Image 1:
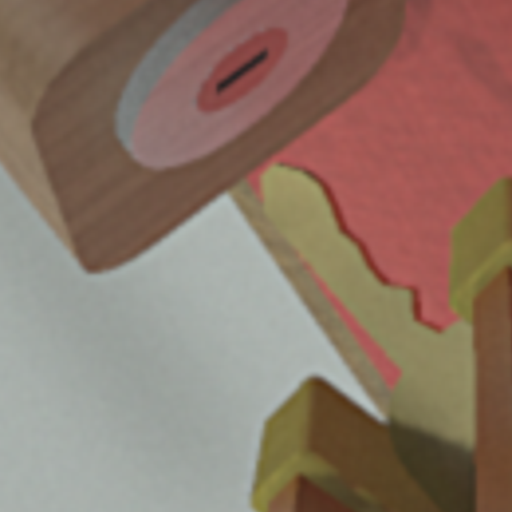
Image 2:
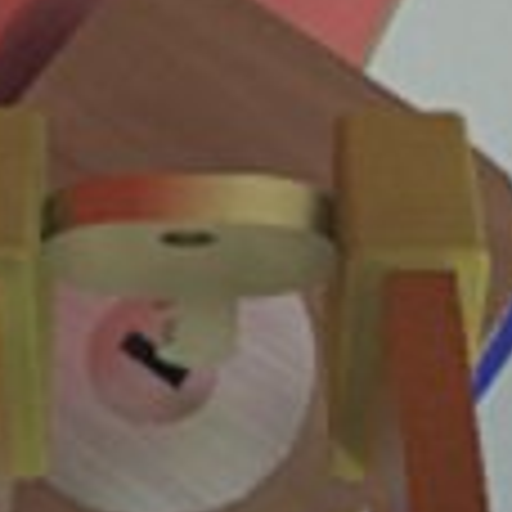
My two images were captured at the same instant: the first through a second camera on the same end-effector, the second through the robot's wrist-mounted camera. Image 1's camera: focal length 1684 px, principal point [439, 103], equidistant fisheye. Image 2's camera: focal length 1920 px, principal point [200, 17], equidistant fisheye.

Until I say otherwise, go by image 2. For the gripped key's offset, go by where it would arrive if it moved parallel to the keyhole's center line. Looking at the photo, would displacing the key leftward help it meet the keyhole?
Yes
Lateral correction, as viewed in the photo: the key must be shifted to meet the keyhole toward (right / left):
Left
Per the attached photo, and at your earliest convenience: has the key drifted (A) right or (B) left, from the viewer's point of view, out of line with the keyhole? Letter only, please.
A
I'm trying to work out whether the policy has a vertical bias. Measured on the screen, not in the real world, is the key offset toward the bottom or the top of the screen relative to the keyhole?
Bottom
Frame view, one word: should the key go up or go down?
up
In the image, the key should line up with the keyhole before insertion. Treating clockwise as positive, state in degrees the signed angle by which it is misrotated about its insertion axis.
-36.5°
